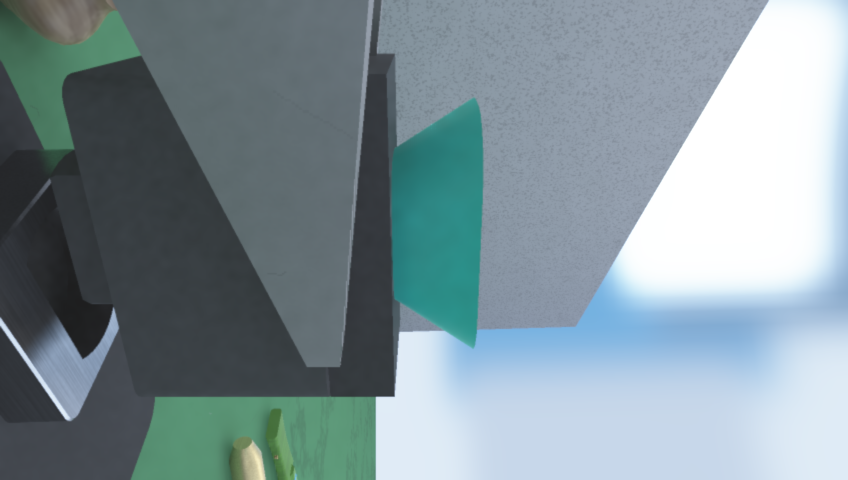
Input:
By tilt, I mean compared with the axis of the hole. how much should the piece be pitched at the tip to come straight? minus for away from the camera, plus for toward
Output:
+2.0°
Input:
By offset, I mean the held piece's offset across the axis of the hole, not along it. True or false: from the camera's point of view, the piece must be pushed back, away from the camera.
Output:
True
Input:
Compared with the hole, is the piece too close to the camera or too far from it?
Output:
Too close
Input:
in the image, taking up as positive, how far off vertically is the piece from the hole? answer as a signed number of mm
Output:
+10.9 mm
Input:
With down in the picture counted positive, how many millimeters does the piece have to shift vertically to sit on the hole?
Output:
10.9 mm
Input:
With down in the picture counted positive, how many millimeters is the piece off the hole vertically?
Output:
-10.9 mm
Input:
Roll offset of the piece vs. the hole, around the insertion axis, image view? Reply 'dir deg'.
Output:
cw 16.4
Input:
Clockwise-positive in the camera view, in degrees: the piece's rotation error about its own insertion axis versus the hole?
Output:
16.4°
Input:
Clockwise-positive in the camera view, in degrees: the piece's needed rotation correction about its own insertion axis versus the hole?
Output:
-16.4°
